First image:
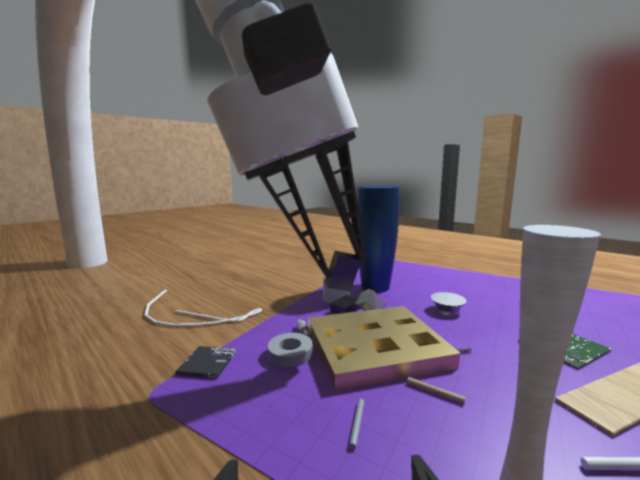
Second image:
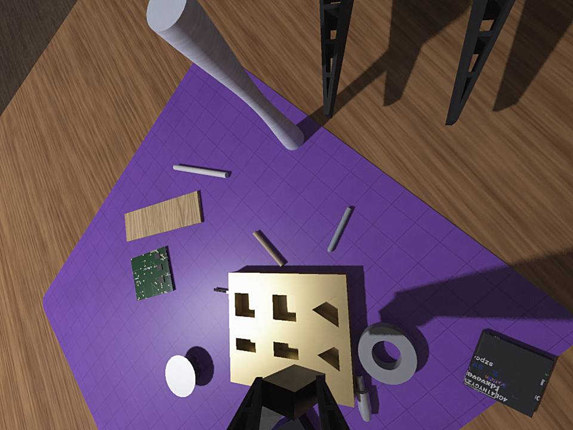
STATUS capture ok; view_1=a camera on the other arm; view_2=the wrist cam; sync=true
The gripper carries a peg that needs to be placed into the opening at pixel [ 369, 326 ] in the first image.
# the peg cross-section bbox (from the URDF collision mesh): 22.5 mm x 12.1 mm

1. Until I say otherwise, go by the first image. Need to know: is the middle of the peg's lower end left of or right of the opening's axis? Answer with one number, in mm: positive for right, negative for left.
-30.3
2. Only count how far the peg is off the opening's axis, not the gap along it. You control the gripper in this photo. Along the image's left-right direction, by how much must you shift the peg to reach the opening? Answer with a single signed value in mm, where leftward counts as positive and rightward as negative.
-30.3 mm
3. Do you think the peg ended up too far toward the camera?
Yes
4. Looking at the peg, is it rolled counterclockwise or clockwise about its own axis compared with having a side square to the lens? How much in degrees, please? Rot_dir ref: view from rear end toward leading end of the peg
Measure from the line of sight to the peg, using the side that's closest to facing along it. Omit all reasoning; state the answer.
Counterclockwise, 25 degrees
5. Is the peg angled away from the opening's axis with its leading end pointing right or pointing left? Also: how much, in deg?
Left, 18 degrees
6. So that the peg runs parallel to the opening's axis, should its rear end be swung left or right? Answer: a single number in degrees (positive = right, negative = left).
-18
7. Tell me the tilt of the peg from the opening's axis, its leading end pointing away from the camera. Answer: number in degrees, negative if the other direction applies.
4
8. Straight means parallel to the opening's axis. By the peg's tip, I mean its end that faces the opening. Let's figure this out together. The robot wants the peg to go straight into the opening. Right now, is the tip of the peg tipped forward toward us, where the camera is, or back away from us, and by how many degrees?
Back away from us, 4 degrees.
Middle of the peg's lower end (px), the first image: (337, 286)
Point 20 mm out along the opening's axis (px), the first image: (369, 307)
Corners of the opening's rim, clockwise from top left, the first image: (355, 324), (377, 322), (382, 327), (360, 330)
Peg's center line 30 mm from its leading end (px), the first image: (347, 257)
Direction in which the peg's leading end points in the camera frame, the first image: [-0.28, 0.91, 0.31]
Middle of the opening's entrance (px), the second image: (285, 350)
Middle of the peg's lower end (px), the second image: (309, 379)
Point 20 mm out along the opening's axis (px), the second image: (276, 362)
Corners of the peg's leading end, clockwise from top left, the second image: (294, 364), (325, 373), (325, 397), (293, 385)
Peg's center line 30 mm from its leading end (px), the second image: (278, 397)
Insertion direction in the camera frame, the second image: [0.37, 0.07, 0.93]
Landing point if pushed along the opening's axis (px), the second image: (326, 345)
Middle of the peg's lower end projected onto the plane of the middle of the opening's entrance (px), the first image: (337, 335)
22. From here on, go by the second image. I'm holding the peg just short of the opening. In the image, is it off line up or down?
up
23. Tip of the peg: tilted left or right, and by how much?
Right by 15°
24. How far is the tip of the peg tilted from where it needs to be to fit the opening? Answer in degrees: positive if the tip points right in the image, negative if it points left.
+15°
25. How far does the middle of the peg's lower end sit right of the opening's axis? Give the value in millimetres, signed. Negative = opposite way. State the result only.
34.9
